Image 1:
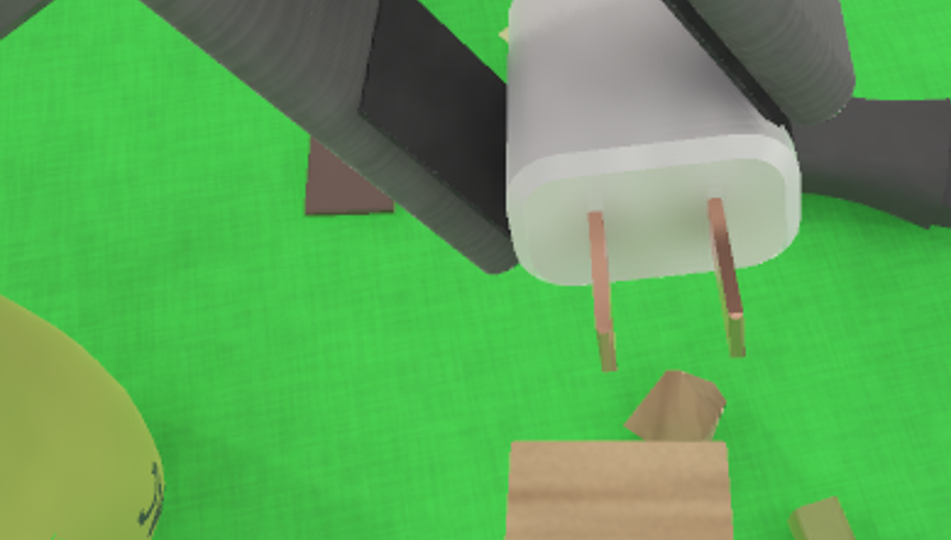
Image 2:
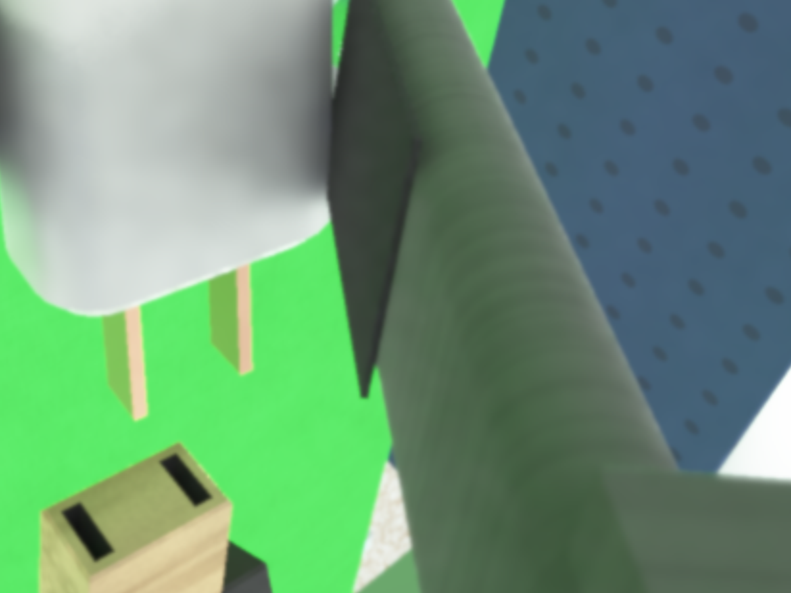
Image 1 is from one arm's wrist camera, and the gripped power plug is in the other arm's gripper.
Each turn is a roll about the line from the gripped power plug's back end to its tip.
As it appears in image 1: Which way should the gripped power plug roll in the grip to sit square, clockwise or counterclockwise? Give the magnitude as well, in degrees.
counterclockwise, 29.9°
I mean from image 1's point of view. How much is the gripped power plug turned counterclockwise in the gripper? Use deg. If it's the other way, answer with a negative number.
-29.9
